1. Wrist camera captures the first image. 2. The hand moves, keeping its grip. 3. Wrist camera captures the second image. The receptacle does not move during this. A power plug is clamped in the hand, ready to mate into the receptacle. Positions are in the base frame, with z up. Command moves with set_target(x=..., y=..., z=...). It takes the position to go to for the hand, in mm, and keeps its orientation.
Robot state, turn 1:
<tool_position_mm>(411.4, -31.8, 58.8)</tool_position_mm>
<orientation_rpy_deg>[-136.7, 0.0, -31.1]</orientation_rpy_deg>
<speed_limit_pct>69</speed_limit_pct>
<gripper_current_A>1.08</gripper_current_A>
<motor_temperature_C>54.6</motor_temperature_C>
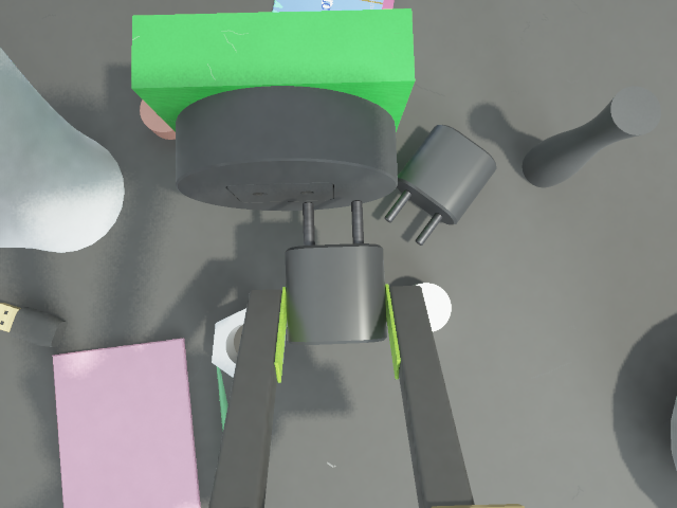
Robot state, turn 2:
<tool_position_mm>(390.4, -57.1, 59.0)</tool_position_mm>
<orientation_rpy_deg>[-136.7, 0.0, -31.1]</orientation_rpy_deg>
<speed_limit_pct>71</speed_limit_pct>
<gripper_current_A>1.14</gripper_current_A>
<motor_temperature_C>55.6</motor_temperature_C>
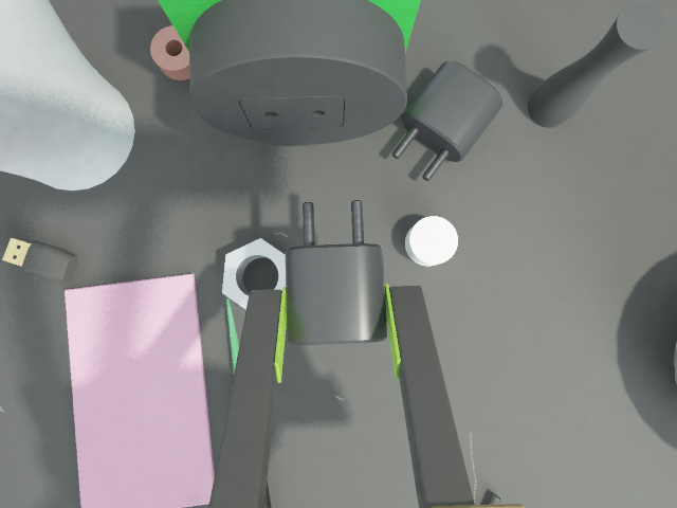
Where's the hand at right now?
(390.4, -57.1, 59.0)

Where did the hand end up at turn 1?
(411.4, -31.8, 58.8)

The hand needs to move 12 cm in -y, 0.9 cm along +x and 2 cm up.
set_target(x=399.4, y=-177.1, z=79.0)
